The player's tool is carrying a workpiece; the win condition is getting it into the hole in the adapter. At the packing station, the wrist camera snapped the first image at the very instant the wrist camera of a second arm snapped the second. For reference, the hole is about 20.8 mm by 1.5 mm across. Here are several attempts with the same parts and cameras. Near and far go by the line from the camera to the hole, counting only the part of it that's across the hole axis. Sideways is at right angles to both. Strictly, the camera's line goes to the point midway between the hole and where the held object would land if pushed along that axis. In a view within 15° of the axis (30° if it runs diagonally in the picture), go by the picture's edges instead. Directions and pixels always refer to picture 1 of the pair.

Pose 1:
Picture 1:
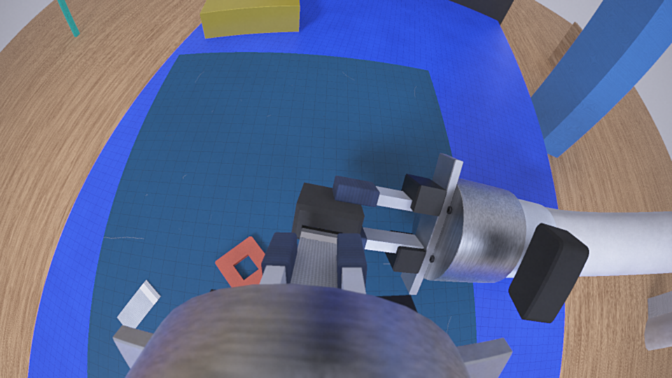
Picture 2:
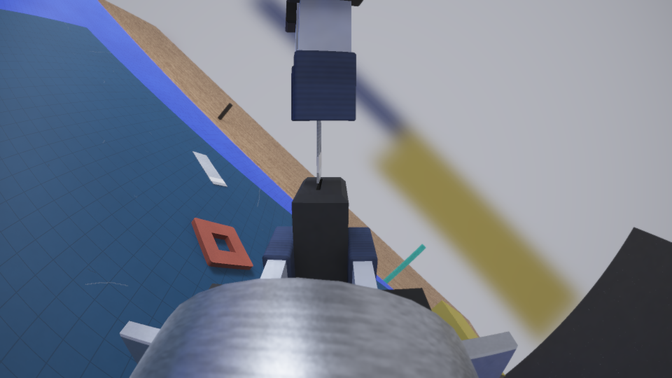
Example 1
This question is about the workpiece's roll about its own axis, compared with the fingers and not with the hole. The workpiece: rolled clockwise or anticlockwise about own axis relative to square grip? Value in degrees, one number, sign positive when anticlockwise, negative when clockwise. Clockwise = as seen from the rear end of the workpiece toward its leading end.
-11

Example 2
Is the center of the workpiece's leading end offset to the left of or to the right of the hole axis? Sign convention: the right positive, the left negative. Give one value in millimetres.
-0.1
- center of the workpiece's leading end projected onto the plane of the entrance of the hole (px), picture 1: (322, 230)
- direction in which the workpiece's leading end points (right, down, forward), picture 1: [-0.01, -0.29, 0.96]

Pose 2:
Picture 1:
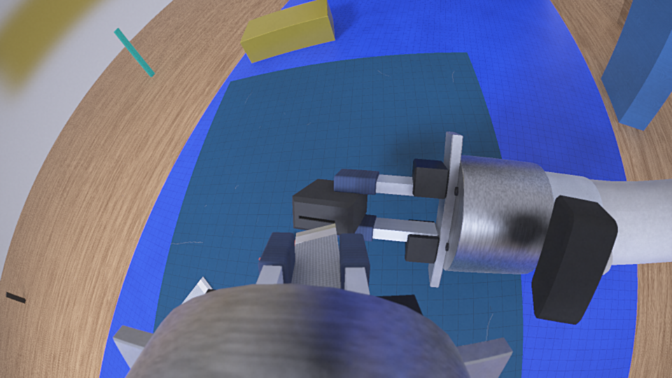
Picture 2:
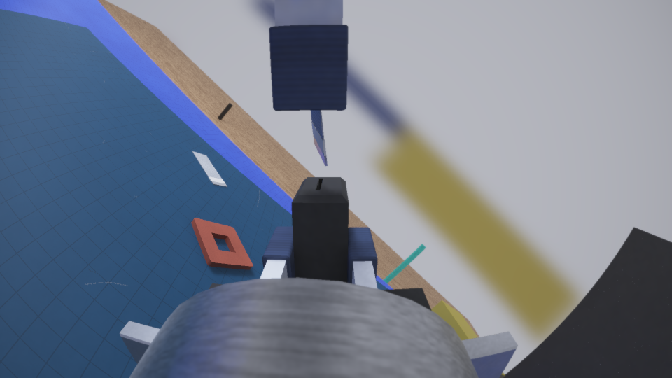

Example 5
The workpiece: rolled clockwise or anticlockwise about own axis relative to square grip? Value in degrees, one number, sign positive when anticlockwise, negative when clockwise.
15

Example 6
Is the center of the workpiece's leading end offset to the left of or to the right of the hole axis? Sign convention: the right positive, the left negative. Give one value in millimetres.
3.0
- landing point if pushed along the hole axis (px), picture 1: (324, 219)
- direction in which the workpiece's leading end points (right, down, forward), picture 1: [-0.06, -0.37, 0.93]

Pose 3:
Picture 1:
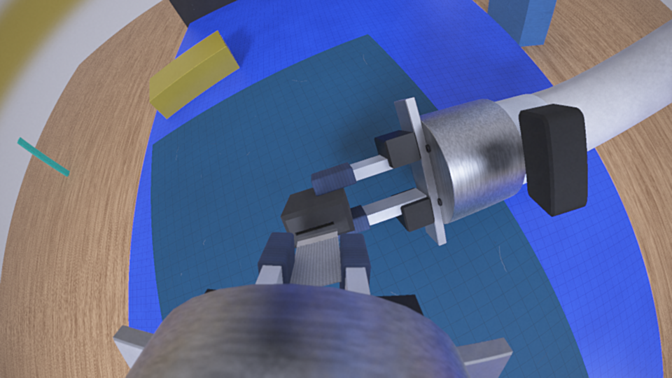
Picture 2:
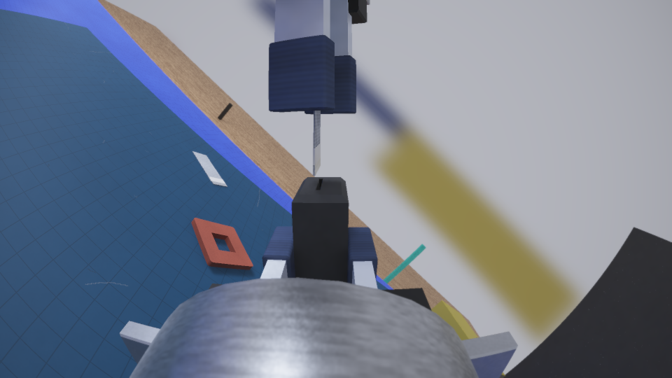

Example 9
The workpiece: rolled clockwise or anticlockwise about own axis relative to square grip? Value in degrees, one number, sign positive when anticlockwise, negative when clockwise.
16

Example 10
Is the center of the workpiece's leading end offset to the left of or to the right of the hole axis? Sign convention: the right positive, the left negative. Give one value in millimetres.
1.8
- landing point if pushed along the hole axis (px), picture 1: (317, 229)
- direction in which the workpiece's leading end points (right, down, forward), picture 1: [-0.04, -0.25, 0.97]

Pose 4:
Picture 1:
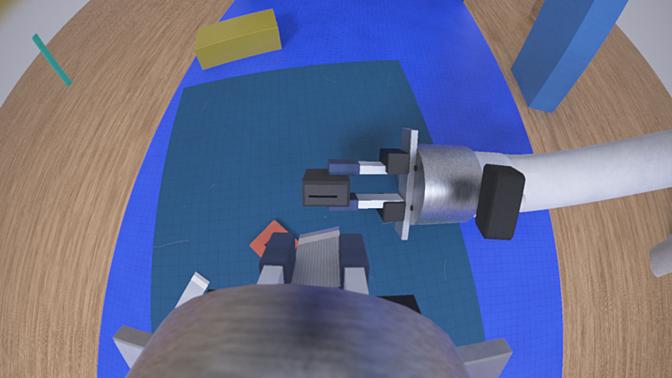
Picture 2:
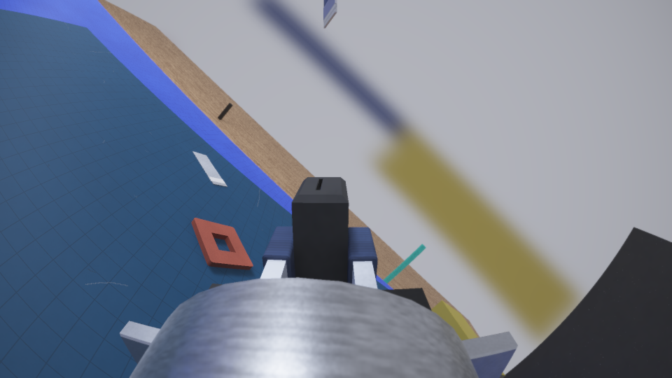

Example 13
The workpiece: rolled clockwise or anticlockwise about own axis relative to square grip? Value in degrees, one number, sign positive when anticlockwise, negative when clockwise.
14

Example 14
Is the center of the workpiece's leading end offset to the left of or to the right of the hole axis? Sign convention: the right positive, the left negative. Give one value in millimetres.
-0.6
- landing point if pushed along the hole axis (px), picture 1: (322, 191)
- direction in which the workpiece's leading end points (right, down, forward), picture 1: [-0.03, -0.31, 0.95]

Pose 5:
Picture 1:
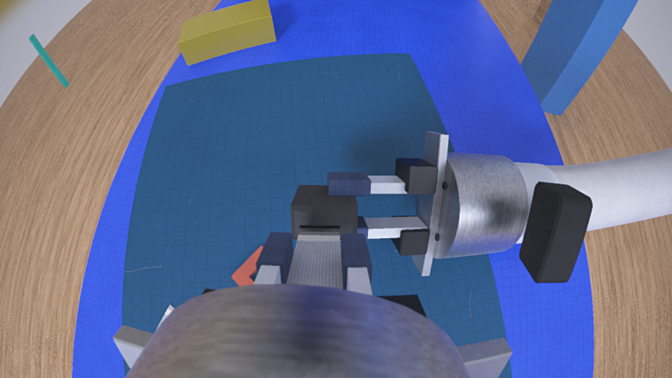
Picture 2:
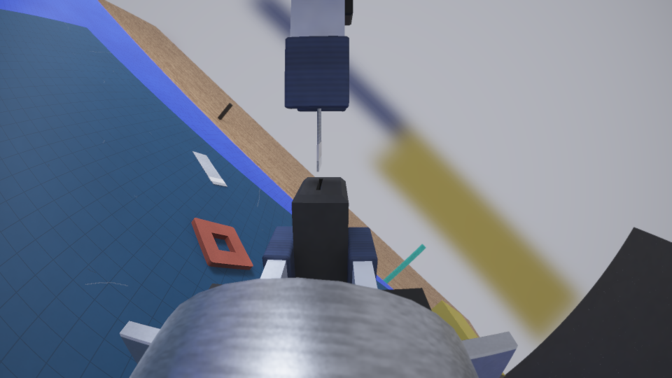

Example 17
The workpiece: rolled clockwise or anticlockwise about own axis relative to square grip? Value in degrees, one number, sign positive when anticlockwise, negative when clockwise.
0

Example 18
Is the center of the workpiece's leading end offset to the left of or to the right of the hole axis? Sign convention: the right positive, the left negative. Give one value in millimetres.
0.0
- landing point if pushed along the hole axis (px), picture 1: (319, 227)
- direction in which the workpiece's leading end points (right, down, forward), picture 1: [-0.01, -0.28, 0.96]
